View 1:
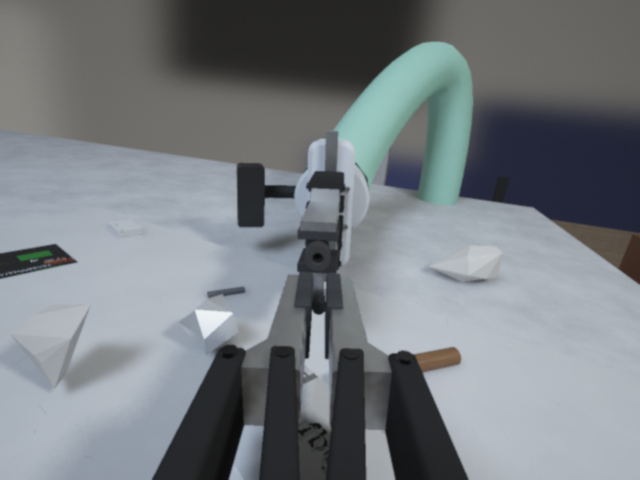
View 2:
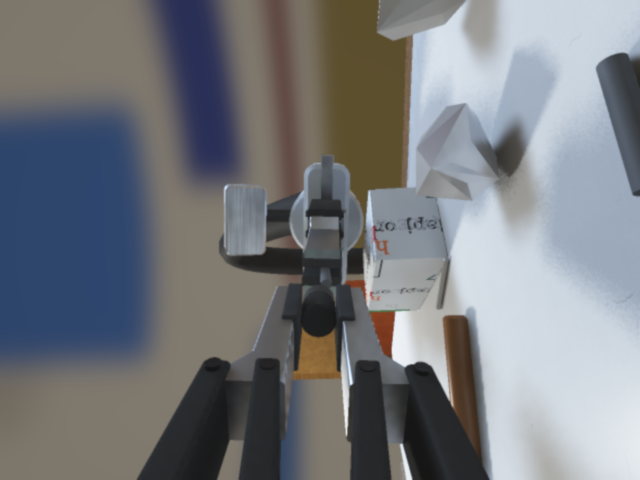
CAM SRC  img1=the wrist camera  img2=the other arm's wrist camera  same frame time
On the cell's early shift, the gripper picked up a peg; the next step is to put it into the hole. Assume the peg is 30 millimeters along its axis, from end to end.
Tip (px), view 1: (318, 281)
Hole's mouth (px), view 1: (317, 258)
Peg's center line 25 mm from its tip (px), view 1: (318, 304)
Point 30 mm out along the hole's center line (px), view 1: (318, 281)
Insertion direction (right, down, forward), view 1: [-0.02, -0.30, 0.95]
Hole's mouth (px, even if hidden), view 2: (318, 299)
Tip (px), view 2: (326, 284)
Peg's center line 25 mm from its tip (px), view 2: (325, 270)
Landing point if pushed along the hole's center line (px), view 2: (326, 299)
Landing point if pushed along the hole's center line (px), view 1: (317, 264)
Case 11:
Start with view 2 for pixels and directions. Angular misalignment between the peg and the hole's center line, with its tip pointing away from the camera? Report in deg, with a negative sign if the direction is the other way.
0
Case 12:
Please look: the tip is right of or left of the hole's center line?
Right
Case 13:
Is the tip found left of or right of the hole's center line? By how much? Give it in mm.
Right, 3.6 mm
